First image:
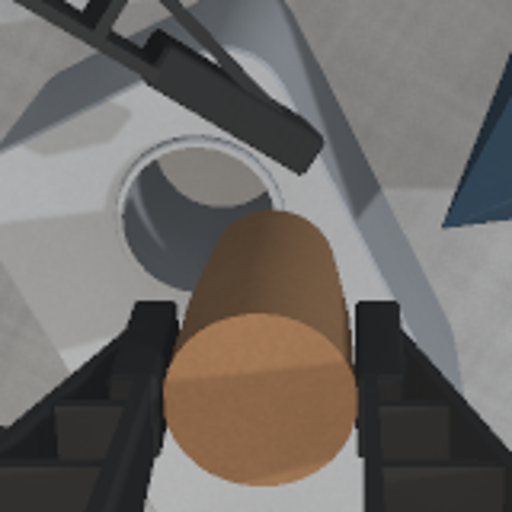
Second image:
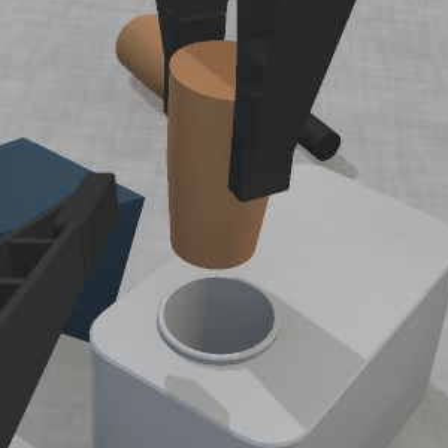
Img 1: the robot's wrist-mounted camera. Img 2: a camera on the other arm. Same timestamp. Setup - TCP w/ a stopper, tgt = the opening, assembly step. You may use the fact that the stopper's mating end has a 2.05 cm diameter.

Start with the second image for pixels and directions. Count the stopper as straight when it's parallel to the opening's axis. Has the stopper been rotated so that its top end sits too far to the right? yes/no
yes
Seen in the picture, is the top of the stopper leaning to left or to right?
right
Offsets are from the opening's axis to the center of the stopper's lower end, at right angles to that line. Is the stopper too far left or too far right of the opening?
left
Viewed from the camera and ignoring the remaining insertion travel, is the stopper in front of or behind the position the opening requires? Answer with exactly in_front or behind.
behind
